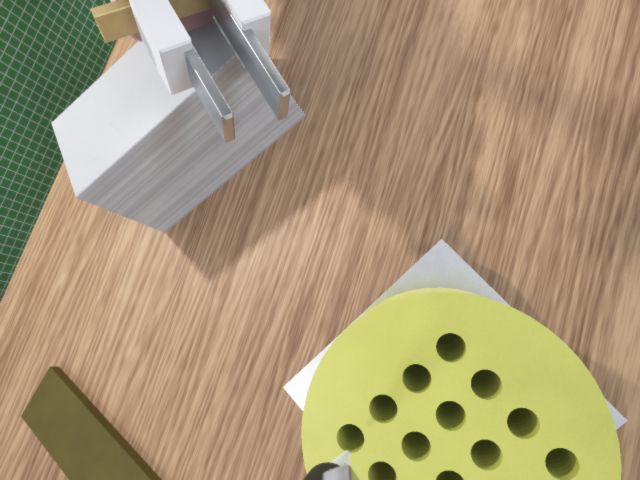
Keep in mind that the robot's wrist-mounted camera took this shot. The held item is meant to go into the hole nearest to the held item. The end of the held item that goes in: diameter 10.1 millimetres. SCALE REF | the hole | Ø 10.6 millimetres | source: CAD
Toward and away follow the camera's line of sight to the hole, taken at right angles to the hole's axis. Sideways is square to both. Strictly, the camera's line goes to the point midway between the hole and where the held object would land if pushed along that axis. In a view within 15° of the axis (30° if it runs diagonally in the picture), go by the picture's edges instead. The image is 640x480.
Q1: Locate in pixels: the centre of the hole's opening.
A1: [350, 438]
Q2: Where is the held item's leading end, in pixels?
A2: [346, 453]
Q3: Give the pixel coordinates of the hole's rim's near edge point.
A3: [355, 425]
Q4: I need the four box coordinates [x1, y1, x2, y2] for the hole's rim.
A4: [336, 424, 364, 453]
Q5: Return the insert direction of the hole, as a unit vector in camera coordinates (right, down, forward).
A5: [0.23, 0.09, 0.97]
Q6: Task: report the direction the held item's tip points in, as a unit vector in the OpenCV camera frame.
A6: [0.18, 0.26, 0.95]
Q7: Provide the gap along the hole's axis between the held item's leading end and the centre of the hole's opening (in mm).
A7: 14.0 mm
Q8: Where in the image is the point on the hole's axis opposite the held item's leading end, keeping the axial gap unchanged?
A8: [344, 453]
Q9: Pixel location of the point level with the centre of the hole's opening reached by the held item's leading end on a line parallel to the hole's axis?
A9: [352, 438]
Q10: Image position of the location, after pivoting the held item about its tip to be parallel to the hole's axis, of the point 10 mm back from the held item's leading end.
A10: [342, 465]
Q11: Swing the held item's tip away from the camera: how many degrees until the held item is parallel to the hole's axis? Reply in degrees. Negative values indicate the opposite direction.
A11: -10
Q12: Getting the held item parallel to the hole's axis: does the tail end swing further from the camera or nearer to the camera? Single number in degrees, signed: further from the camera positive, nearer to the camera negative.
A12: 10
